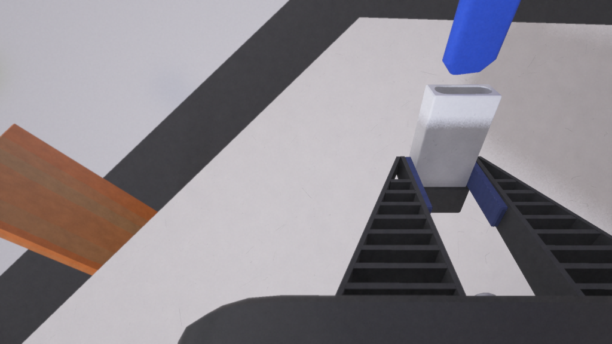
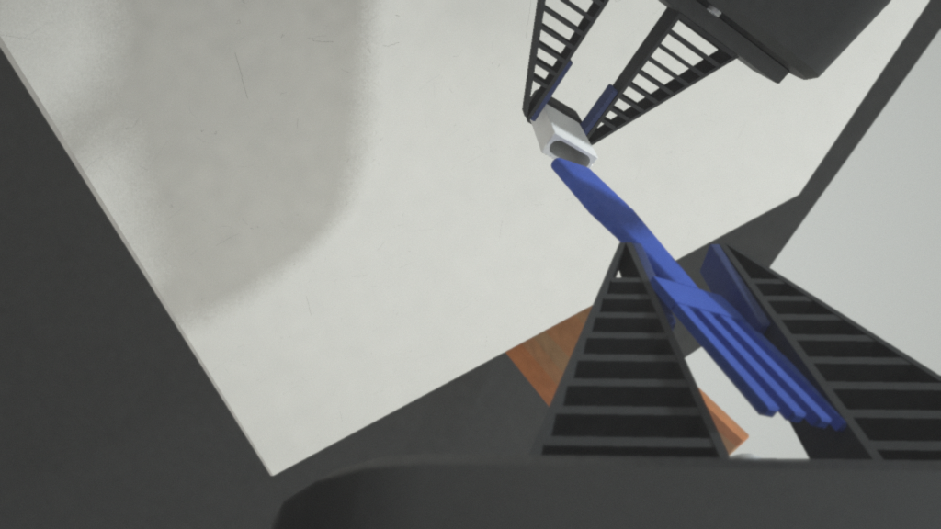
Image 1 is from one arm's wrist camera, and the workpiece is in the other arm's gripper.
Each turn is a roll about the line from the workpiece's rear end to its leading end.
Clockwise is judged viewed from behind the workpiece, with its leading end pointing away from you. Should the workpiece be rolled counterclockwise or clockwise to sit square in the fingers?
counterclockwise
